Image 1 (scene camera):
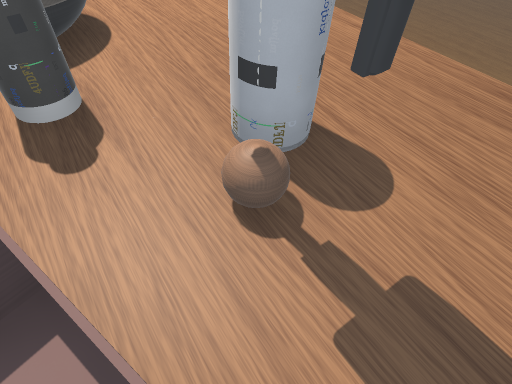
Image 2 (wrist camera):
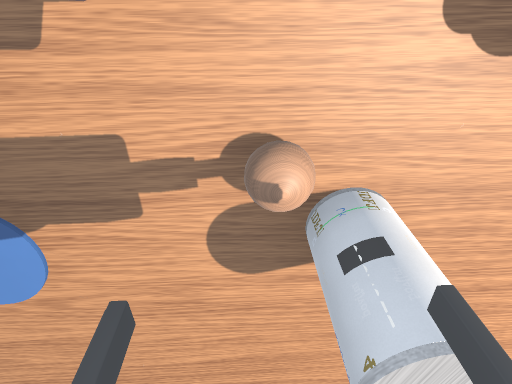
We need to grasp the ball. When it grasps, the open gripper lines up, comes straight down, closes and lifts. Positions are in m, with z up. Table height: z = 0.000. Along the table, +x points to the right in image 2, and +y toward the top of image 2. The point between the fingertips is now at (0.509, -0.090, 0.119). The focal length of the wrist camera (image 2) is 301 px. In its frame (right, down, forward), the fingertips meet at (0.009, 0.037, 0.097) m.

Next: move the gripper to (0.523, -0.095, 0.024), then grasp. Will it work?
Yes.

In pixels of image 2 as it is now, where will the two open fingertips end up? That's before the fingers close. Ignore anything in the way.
(206, 181) and (366, 175)

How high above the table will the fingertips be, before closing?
0.024 m

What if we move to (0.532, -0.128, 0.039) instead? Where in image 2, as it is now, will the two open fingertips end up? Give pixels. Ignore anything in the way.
(223, 239) and (379, 233)

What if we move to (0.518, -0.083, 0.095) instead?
(171, 245) and (425, 234)
